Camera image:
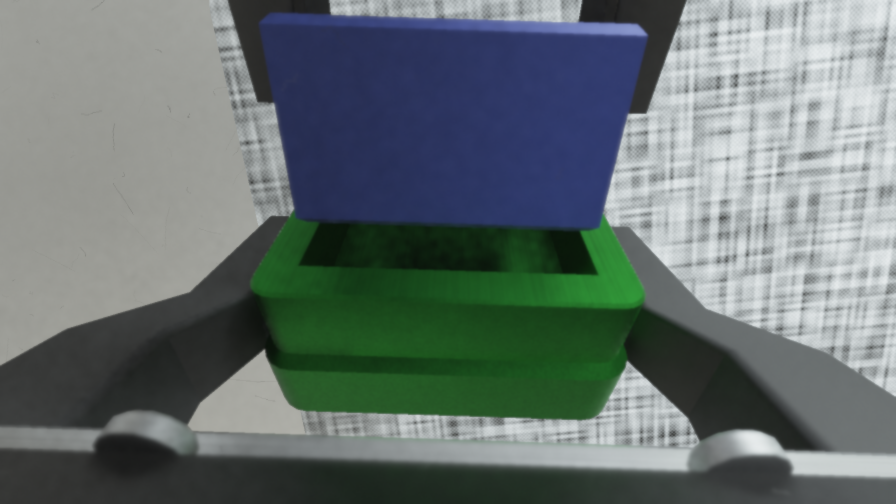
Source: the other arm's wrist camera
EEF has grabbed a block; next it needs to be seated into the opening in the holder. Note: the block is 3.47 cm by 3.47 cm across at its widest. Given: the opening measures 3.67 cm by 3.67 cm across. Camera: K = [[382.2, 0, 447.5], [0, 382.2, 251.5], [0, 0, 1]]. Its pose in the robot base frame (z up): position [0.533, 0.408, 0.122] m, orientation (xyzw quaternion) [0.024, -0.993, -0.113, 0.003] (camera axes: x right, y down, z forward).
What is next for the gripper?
Swing the block's rear end 9° toward the viewer, pivoting on its leading end. Then slide it straight in.
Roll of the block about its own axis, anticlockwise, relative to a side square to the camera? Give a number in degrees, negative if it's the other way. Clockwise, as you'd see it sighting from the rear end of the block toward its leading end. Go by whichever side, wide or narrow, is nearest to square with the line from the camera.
0
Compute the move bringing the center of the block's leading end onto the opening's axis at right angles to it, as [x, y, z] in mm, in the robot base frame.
[-0.3, 0.0, -0.1]
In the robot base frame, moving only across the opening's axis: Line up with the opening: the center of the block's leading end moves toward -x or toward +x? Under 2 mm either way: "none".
none
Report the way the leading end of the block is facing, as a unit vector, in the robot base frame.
[-0.02, 0.96, -0.29]
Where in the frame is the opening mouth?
x=450, y=193
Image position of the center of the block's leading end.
x=449, y=179
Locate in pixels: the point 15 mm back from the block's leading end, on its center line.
x=452, y=72
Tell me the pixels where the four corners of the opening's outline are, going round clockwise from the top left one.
x=358, y=143, x=545, y=149, x=599, y=275, x=297, y=265
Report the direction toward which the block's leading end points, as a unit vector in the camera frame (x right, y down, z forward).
[-0.03, 0.86, 0.50]
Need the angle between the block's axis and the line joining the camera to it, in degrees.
71°
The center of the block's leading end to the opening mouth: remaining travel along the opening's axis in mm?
2.7 mm
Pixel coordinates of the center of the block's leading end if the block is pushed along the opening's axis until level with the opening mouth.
x=449, y=194
